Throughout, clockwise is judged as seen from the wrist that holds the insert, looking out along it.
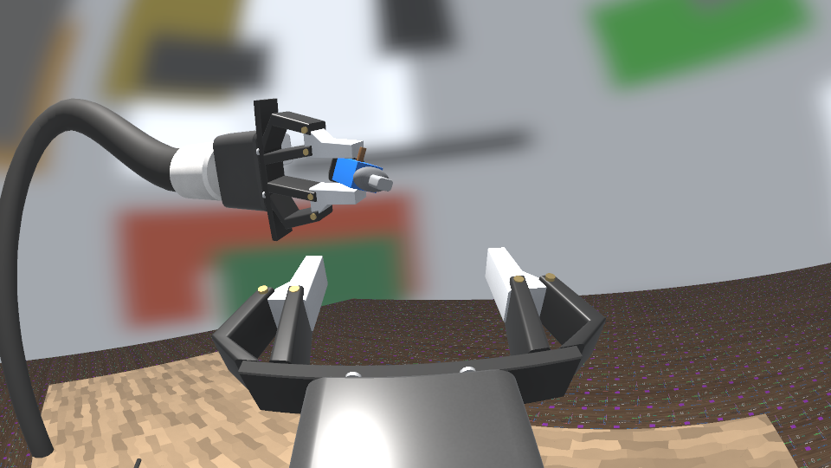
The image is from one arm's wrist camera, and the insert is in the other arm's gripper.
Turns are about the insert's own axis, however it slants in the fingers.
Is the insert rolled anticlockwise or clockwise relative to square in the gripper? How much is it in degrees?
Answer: anticlockwise, 21 deg
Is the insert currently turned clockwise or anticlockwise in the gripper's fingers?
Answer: anticlockwise
